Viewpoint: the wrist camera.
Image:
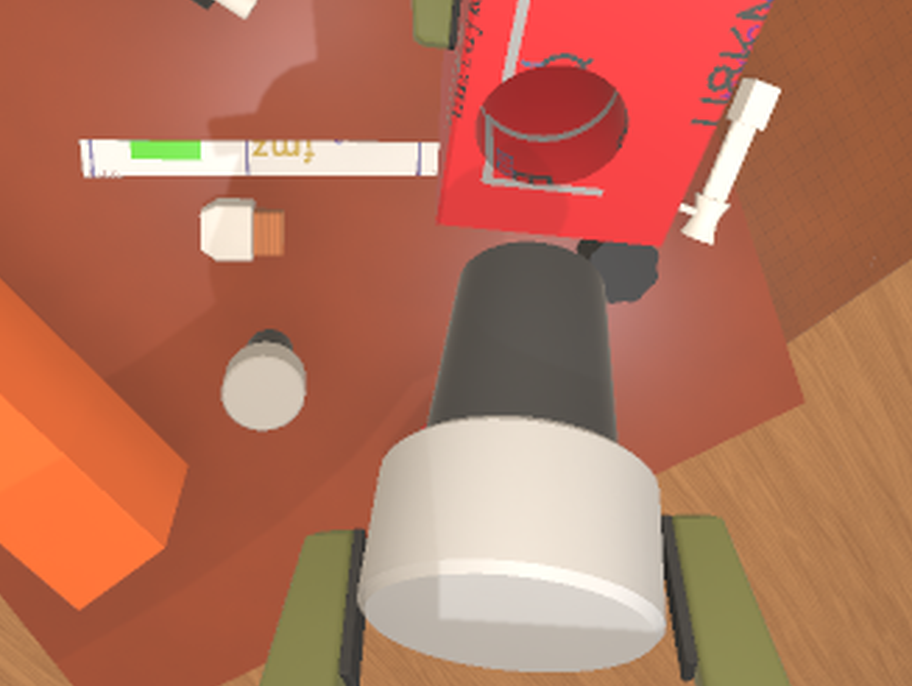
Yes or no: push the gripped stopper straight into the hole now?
No. Tilt the gripped stopper's tail end 6° to the right, pivoting on its tip. Move the gripped stopper 4.9 mm to the right and 6.7 mm toward the viewer. Then guide it straight in.
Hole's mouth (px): [551, 129]
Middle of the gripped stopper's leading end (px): [531, 290]
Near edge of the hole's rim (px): [547, 65]
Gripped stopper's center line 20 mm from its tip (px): [522, 412]
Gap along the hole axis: 27.1 mm
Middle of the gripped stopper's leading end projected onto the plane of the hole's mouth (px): [523, 164]
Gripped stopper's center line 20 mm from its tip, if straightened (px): [538, 411]
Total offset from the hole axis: 8.3 mm
